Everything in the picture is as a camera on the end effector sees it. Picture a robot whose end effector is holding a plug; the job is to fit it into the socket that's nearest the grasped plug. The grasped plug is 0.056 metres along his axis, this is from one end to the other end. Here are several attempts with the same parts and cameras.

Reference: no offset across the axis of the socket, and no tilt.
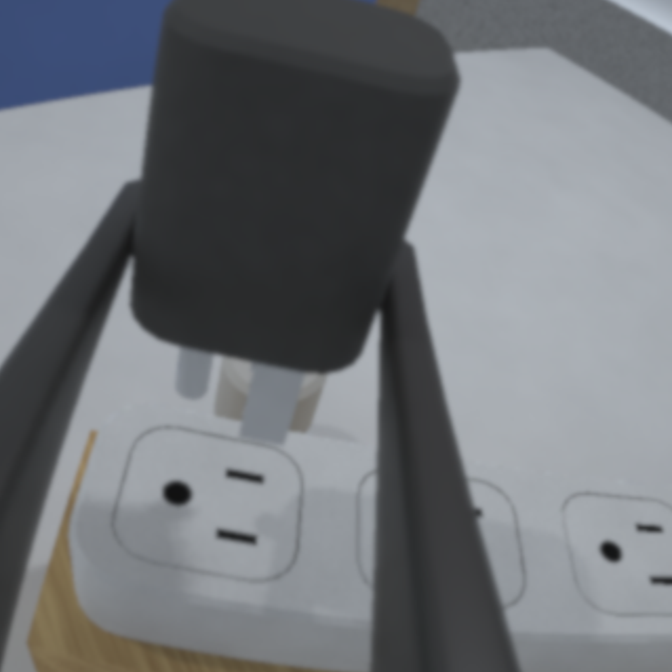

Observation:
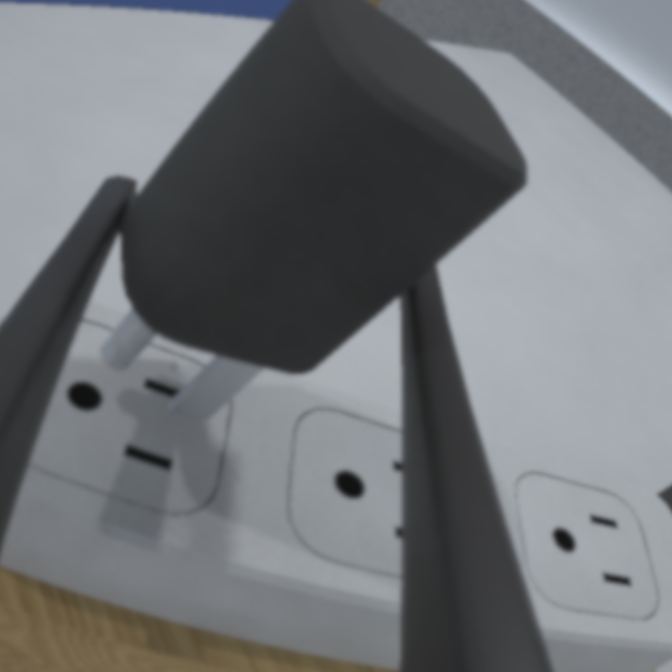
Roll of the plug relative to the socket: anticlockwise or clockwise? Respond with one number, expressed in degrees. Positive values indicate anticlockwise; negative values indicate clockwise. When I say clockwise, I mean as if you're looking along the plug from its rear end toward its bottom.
+19.6
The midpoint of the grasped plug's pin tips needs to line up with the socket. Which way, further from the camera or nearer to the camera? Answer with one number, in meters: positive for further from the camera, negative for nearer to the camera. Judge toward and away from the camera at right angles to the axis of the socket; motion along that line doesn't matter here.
-0.0048
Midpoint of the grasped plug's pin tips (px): x=151, y=367
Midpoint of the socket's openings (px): x=123, y=410

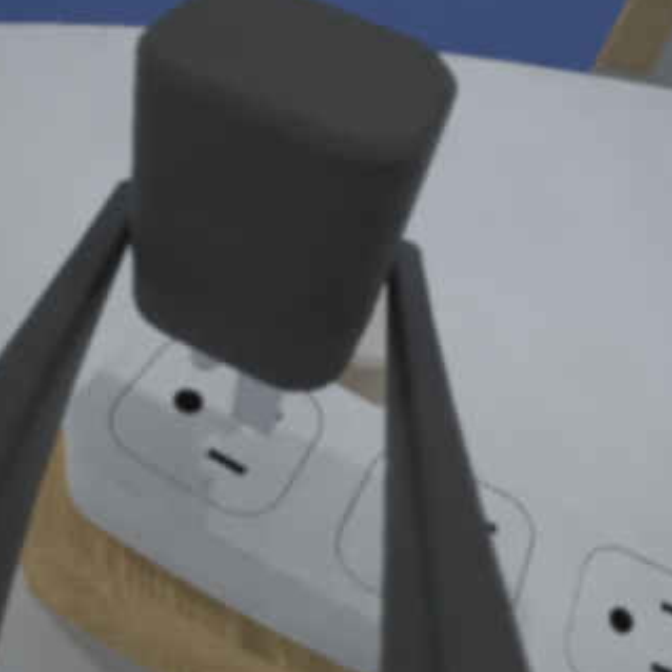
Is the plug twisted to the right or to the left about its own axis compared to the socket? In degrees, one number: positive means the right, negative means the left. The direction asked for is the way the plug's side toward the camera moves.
+2.8
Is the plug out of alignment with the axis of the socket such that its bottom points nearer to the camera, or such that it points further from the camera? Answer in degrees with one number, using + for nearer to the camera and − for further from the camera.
-4.8
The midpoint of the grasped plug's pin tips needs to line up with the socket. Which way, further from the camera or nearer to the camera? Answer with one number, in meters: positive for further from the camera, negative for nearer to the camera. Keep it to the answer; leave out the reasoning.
+0.0012
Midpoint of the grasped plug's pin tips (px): x=240, y=377
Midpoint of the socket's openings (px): x=218, y=418

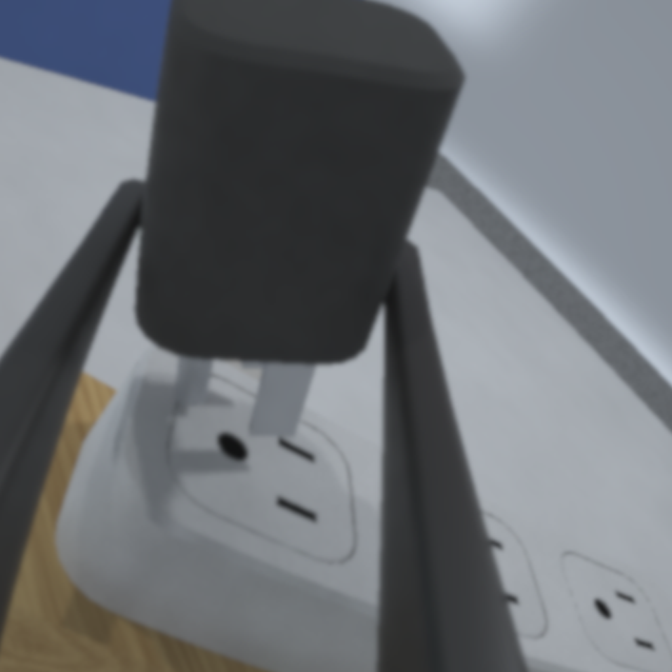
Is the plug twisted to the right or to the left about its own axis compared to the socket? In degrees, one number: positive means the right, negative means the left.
+12.2
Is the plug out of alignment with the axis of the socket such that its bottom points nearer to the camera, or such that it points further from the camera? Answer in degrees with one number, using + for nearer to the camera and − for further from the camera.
-18.9
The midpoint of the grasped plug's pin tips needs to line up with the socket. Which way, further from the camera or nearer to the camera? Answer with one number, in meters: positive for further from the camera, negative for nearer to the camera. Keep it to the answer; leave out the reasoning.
-0.0009
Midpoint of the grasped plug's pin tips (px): x=231, y=397
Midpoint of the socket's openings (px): x=267, y=464

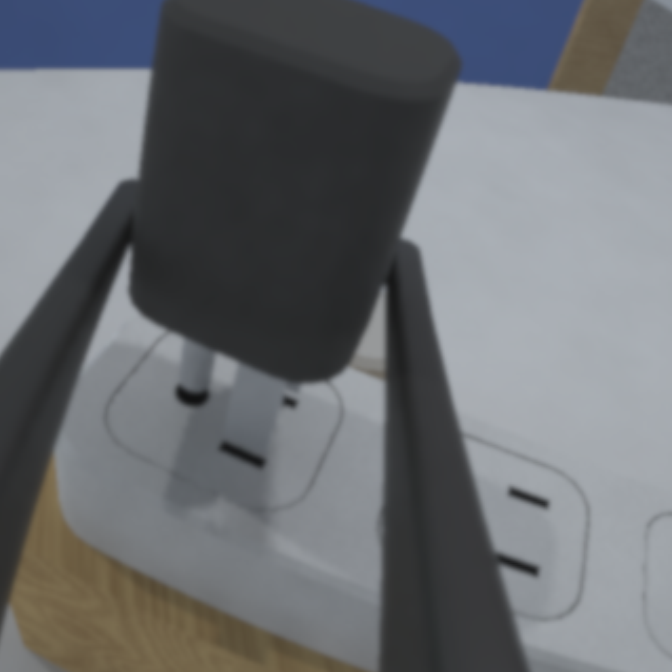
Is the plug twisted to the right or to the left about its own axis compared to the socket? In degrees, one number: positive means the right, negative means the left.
0.0
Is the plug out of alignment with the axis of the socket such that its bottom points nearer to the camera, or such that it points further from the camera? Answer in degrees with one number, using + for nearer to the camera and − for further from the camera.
0.0
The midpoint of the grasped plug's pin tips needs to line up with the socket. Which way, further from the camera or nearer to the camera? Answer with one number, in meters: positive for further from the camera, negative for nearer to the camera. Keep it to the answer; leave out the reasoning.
-0.0002
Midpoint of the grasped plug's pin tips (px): x=231, y=397
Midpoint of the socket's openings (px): x=228, y=410

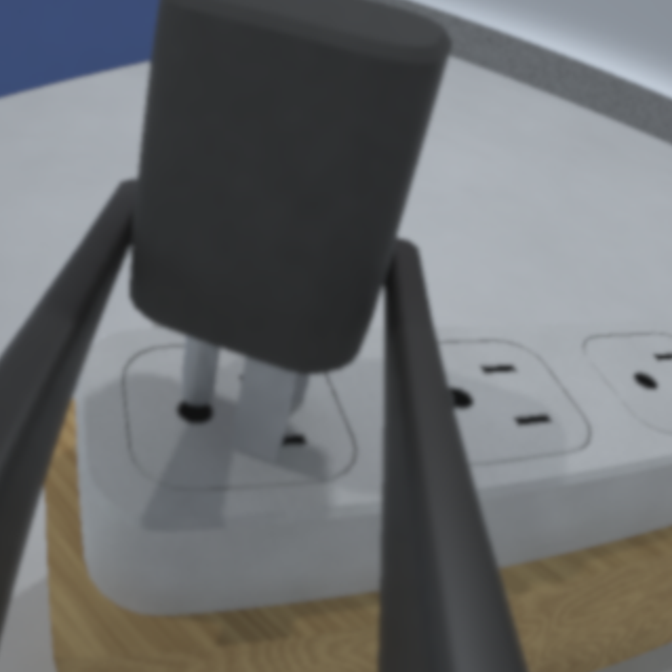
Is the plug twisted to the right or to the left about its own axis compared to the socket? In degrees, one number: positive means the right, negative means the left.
-31.2
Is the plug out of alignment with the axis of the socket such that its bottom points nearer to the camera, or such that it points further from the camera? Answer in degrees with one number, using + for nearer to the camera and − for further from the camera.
0.0
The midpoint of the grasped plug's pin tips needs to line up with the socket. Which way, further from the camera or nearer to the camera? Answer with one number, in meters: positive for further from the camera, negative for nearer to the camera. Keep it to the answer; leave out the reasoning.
+0.0002
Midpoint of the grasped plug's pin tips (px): x=235, y=409
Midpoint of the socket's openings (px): x=236, y=409
